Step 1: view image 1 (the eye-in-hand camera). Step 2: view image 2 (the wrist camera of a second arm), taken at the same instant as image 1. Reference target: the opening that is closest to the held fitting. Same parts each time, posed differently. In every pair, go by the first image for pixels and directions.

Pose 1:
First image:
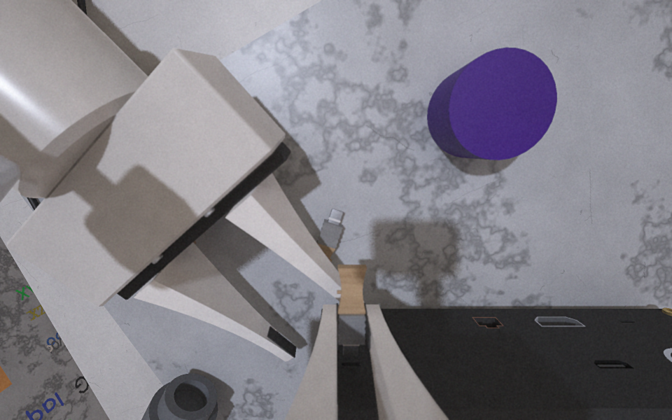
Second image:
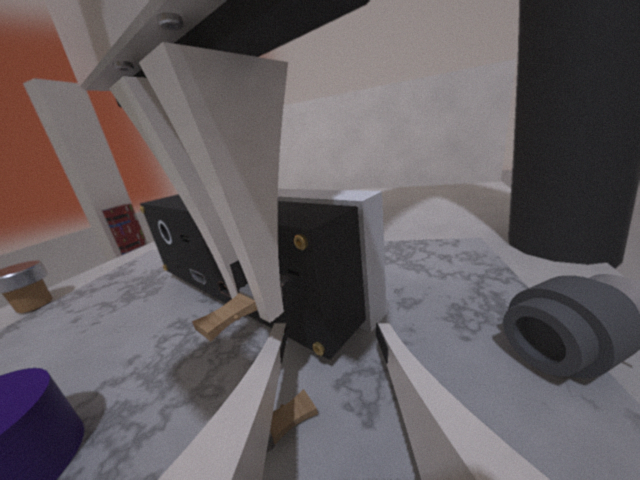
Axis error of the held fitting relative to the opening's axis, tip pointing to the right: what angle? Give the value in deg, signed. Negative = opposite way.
0

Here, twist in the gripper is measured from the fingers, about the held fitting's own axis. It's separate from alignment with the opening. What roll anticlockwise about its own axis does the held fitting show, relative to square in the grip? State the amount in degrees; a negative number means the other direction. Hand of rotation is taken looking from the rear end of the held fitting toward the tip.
0

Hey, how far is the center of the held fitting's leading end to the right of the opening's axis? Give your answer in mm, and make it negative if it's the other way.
0.0

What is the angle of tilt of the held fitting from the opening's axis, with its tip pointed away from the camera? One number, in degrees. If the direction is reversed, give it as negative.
0

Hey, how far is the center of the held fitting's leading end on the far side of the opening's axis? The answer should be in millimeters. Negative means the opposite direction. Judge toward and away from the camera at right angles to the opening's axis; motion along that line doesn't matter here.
0.0

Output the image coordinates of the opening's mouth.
(350,364)

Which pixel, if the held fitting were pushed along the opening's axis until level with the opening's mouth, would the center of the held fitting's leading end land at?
(350,364)

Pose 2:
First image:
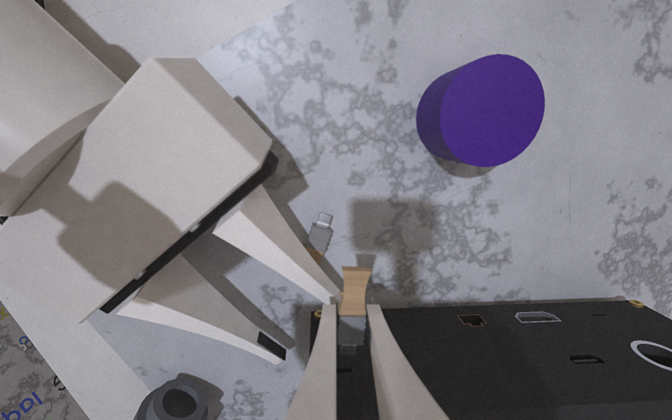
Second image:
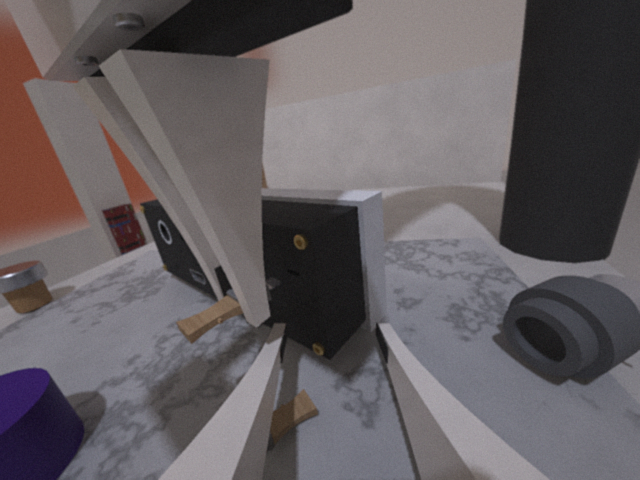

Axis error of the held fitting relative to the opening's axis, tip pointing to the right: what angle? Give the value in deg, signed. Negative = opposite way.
-4

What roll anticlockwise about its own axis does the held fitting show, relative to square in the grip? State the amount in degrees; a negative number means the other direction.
3

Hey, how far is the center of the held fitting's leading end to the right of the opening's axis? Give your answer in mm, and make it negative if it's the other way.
2.1

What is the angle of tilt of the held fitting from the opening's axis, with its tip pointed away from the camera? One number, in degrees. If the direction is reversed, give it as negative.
0

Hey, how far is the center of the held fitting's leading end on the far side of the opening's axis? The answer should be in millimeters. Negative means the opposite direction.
0.4

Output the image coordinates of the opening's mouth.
(342,370)

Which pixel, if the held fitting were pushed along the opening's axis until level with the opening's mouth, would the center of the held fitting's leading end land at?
(347,370)

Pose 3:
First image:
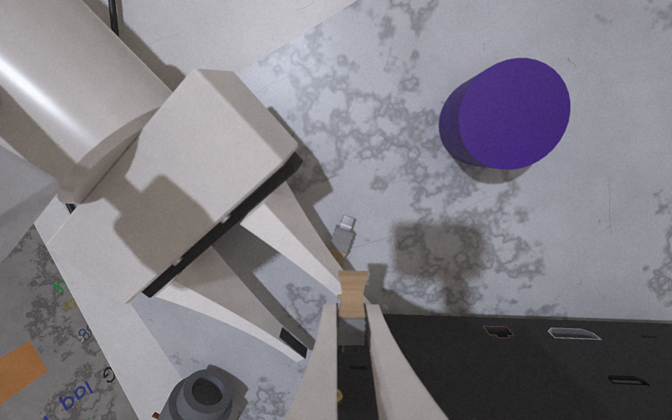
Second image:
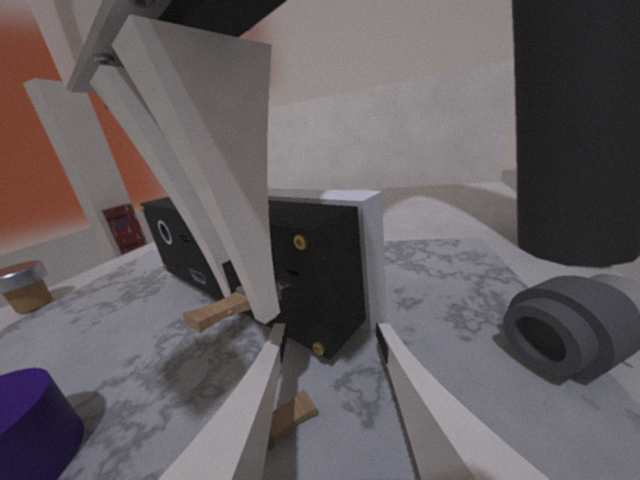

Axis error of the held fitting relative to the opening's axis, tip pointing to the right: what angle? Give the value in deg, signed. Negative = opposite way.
-1

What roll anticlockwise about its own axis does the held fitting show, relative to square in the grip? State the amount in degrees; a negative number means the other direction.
0

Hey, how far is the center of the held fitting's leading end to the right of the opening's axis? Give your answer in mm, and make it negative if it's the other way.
-3.5

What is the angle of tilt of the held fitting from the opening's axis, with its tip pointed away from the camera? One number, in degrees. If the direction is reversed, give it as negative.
10

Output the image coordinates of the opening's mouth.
(358,367)

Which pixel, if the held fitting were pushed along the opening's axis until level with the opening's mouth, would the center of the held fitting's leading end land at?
(350,367)
